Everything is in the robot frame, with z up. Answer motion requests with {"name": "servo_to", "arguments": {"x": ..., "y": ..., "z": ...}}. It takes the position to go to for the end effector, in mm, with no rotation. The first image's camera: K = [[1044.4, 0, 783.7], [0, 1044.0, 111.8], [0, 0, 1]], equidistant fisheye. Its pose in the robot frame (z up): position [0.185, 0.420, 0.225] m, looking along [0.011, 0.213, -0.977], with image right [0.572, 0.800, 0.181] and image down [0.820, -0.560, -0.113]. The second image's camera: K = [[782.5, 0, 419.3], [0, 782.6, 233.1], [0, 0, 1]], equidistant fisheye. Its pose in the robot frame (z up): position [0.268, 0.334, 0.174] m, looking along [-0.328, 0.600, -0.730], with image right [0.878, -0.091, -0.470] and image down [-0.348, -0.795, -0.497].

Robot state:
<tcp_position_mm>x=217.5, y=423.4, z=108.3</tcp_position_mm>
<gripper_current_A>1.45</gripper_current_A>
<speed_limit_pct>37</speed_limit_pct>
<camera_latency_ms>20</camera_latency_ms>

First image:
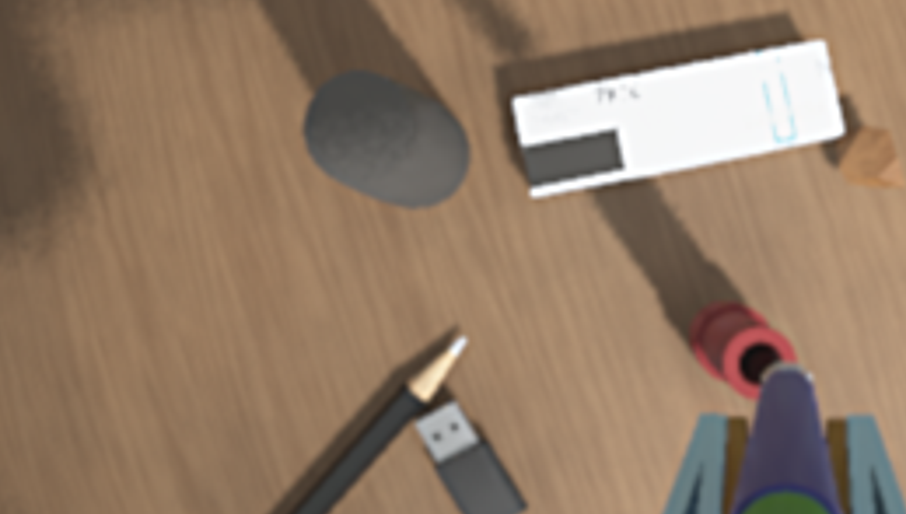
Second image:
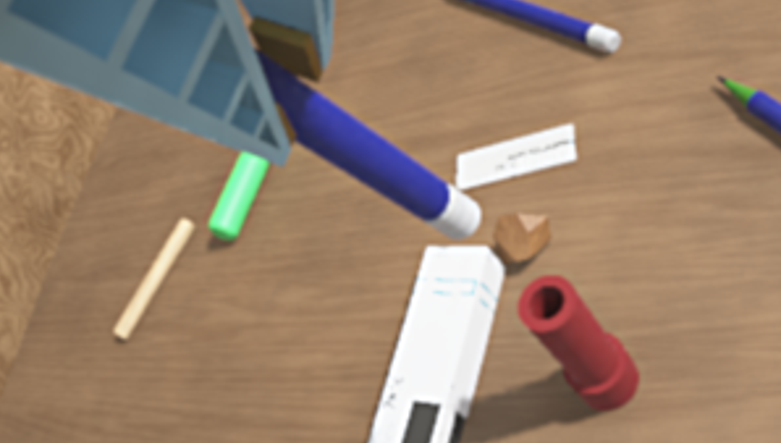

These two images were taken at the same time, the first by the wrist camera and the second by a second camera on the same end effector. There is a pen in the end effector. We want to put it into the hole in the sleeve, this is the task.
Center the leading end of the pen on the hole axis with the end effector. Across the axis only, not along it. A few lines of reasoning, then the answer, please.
Now at x=217.5, y=423.4, z=108.3
Move by x=2.6, y=1.0, z=0.0
x: 217.5 + 2.6 = 220.1
y: 423.4 + 1.0 = 424.4
z: 108.3 + 0.0 = 108.3
Answer: {"name": "servo_to", "arguments": {"x": 220.1, "y": 424.4, "z": 108.3}}
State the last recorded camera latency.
20 ms
